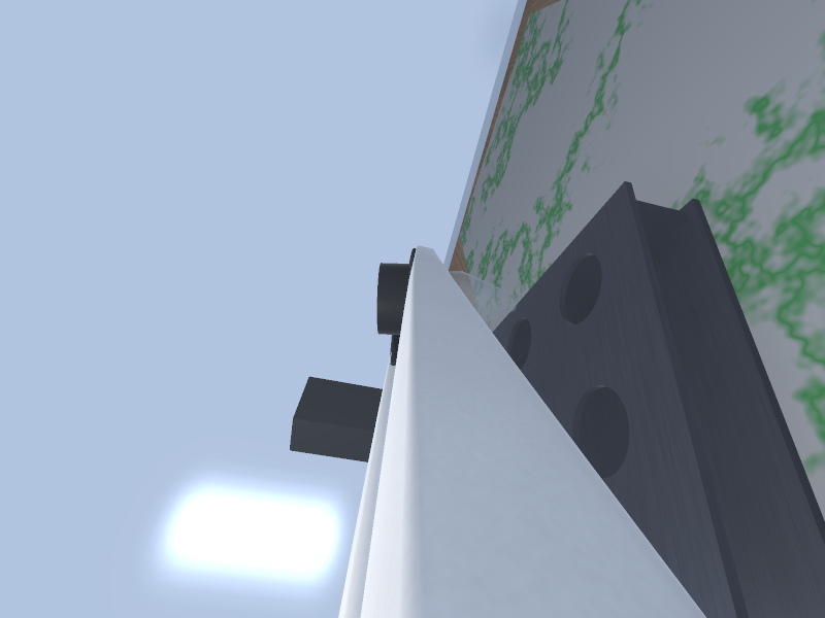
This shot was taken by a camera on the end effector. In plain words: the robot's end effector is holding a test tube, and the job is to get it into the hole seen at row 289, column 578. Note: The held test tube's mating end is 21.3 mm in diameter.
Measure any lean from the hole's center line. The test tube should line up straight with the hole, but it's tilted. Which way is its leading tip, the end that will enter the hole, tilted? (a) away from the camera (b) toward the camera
b
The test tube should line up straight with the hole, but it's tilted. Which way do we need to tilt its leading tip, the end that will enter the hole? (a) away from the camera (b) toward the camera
a
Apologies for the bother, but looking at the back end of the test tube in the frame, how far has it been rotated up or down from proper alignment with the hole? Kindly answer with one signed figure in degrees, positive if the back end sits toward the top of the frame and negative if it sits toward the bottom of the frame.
-10°
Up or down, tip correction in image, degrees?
Down 10°
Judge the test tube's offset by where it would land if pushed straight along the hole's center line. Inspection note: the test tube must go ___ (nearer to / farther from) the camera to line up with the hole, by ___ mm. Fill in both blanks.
Nearer to, 17.6 mm
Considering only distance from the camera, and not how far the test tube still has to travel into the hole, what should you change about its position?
Move it closer to the camera
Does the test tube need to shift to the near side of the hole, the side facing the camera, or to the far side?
near
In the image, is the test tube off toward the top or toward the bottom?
Bottom
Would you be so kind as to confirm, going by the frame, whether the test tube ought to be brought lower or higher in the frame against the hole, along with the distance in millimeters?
Higher, 8.9 mm
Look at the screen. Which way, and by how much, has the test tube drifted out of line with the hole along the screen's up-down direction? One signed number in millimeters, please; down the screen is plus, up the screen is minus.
+8.9 mm
